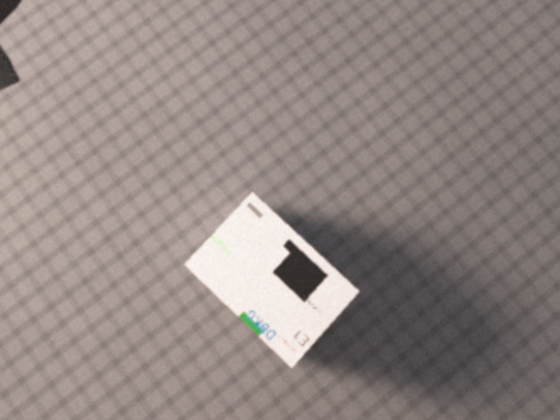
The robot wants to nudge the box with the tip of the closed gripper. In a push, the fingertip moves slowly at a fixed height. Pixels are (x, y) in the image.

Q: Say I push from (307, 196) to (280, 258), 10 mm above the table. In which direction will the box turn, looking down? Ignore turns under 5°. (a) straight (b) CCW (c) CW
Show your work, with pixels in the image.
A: In the image, it goes mostly down.
The center of mass is at (272, 278).
The push's line passes through the center of mass.
Pushing down, through the center of mass, slides it with almost no turn.
Answer: a
